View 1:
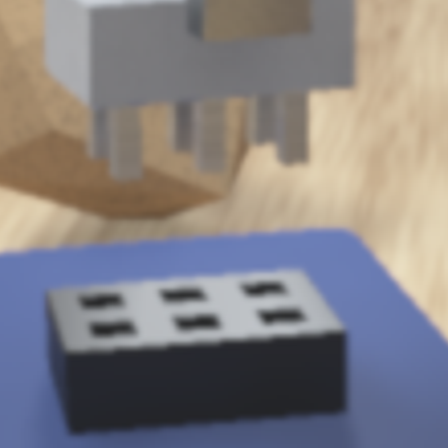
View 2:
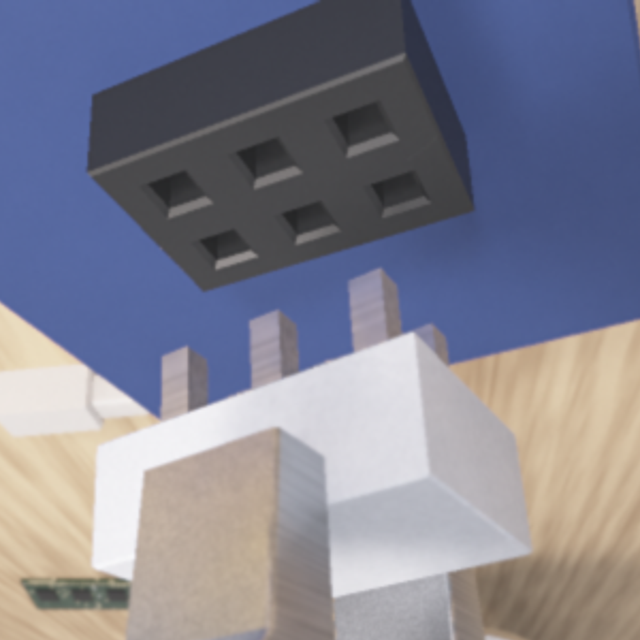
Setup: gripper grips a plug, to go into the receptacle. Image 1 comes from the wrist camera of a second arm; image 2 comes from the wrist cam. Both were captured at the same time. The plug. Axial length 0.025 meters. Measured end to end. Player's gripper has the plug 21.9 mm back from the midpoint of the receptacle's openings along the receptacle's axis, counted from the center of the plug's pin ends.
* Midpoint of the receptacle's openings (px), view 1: (190, 308)
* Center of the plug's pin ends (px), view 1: (196, 159)
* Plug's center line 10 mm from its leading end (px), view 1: (196, 89)
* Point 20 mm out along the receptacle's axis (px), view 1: (186, 174)
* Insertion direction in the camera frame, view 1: [0.05, 0.96, 0.26]
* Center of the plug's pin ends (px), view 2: (303, 347)
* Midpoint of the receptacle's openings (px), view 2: (287, 195)
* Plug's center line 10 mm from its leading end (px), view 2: (307, 427)
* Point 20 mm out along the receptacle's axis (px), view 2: (291, 337)
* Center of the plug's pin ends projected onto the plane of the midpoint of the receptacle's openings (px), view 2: (298, 188)
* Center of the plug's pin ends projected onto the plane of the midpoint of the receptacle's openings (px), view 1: (200, 306)
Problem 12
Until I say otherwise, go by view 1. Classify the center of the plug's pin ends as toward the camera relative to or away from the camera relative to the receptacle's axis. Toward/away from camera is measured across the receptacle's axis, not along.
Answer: Away
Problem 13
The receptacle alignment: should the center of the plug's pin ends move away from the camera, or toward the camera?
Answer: Toward
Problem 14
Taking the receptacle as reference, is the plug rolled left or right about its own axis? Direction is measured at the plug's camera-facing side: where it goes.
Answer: Right
